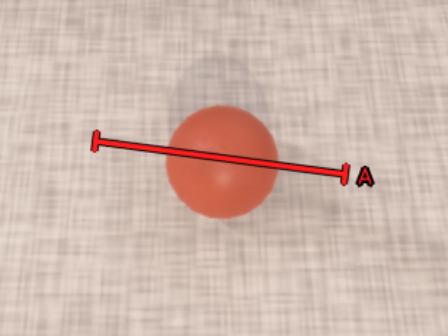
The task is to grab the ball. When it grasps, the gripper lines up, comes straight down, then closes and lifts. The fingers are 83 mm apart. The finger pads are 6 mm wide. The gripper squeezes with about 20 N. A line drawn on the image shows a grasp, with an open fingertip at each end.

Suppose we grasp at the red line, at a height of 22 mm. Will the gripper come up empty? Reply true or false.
false
